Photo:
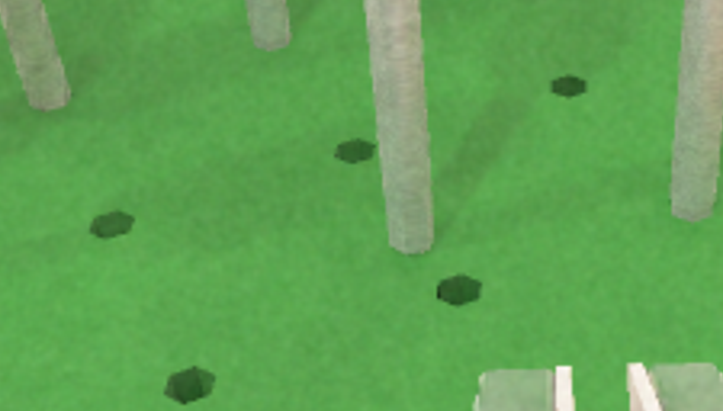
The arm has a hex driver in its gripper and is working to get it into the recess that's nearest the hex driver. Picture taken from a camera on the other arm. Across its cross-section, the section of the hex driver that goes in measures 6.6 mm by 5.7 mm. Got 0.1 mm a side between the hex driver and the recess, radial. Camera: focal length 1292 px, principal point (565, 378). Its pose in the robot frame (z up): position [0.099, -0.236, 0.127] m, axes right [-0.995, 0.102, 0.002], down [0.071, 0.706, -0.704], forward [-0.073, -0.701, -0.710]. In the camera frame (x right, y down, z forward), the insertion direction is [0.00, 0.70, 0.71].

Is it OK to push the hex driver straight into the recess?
Not yet. Roll the hex driver 8° counterclockwise, as seen from its back end. Shift the hex driver 0.006 m right and 0.010 m closer to the camera. Then push it straight in.
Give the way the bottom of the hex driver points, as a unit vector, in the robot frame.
[0.02, 0.01, -1.00]
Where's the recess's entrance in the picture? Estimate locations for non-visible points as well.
(459, 290)
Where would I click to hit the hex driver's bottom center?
(412, 242)
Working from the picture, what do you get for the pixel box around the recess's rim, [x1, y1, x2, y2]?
[436, 274, 481, 305]
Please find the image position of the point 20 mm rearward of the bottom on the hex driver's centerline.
(402, 122)
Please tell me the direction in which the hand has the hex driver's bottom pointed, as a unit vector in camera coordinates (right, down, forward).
[-0.02, 0.71, 0.70]
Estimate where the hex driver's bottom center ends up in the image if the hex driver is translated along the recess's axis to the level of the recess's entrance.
(412, 245)
